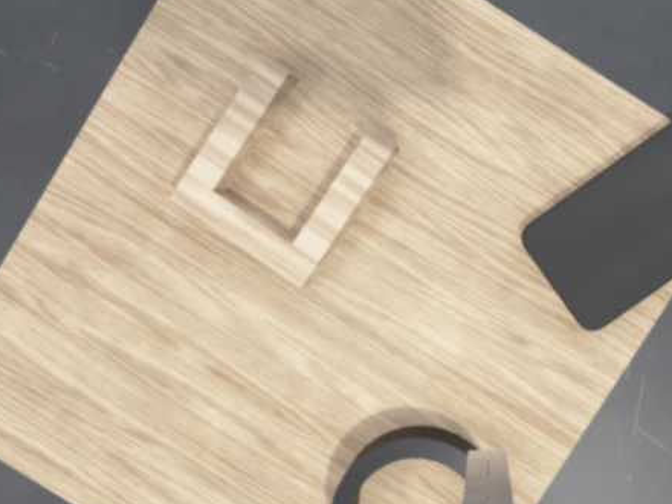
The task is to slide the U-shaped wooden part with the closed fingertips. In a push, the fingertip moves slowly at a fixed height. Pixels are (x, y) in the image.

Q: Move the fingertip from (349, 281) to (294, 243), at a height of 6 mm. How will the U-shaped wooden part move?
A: It slides, and turns clockwise by about 10° (seen from above).
